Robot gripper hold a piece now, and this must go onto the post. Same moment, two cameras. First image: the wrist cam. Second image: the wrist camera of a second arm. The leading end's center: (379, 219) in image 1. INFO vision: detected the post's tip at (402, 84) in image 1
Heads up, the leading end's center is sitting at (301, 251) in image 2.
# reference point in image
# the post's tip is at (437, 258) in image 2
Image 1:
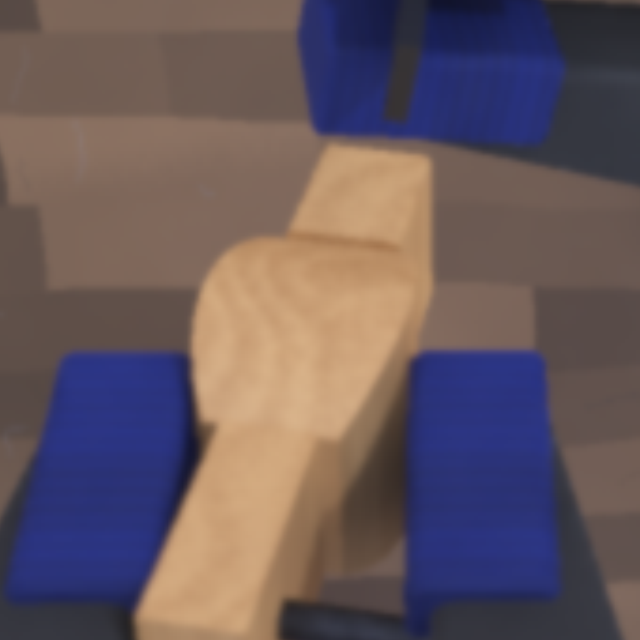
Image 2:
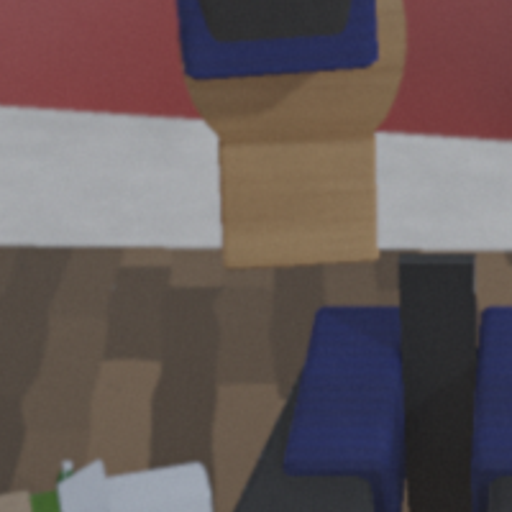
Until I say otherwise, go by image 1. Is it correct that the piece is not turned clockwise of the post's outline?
Yes
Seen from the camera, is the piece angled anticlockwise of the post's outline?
Yes
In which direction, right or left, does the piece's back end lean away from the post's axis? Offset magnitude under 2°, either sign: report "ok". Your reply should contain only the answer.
left
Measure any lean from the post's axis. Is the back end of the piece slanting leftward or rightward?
It slants leftward.
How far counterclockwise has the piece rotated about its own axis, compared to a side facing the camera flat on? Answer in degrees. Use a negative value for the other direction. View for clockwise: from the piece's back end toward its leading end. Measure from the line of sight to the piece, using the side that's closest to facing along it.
18
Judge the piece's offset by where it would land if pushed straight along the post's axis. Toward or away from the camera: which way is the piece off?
Away from the camera
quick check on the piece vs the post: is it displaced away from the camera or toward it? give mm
away from the camera, 11.1 mm
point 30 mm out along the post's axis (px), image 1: (364, 396)
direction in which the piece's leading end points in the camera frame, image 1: [0.19, -0.47, 0.86]
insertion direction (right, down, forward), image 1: [0.04, -0.51, 0.86]
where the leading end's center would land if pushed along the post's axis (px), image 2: (301, 260)
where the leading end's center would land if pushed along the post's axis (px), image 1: (380, 212)
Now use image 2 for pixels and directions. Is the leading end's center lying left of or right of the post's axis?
left
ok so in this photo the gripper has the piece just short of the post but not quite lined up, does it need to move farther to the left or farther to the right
farther to the right
